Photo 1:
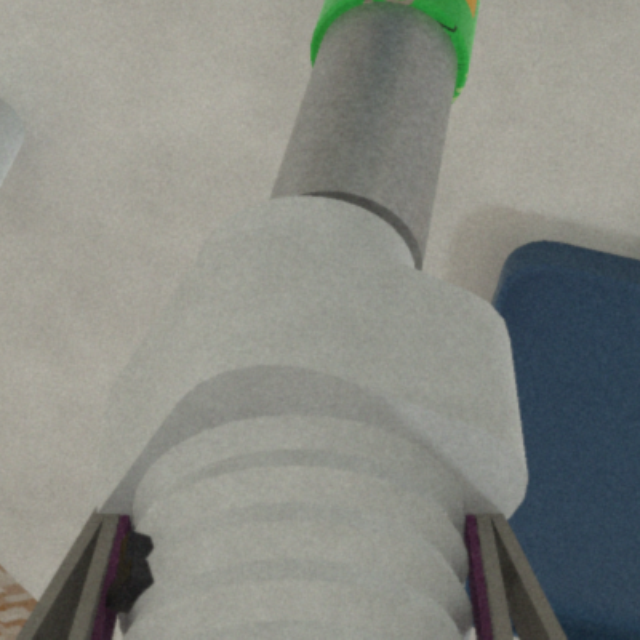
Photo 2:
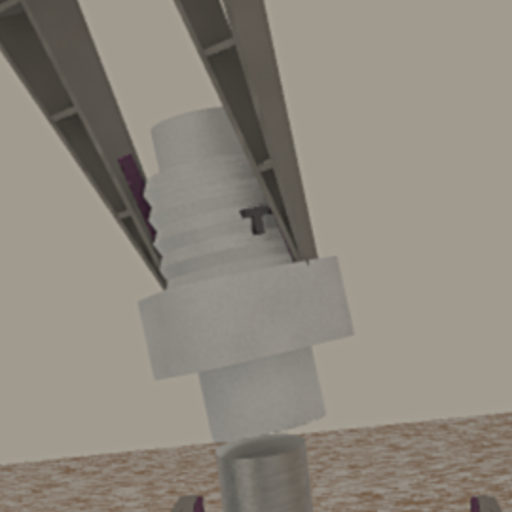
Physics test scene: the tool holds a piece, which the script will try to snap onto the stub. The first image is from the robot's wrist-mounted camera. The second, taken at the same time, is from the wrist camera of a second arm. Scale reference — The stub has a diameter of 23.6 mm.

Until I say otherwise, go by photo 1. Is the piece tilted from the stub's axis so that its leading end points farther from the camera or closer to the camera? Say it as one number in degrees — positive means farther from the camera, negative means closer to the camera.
-1

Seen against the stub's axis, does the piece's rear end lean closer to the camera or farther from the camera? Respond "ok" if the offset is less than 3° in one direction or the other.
ok

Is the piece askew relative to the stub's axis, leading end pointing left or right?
Left

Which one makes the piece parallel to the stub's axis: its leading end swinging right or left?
Right

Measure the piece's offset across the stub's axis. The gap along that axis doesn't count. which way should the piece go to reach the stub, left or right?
right

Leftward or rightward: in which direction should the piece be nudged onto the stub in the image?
Rightward

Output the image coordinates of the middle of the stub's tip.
(338, 257)

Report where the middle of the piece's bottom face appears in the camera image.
(305, 277)

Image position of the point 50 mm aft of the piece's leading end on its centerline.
(296, 600)

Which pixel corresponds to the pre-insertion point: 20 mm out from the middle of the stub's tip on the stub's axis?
(312, 358)

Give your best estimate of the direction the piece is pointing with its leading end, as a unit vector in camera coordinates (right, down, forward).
[0.00, -0.65, 0.76]

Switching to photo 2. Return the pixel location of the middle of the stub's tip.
(260, 445)

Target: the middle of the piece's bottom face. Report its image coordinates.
(270, 428)

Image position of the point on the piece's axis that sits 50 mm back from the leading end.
(229, 241)

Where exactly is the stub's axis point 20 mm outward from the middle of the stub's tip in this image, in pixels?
(252, 370)

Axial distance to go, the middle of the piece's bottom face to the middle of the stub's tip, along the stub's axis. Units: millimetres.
4.9 mm

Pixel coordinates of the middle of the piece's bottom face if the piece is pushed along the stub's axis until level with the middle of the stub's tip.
(272, 446)

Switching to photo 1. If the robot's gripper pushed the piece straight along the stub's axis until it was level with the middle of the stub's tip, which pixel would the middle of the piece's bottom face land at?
(311, 253)

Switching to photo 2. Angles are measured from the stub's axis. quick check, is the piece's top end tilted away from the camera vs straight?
yes
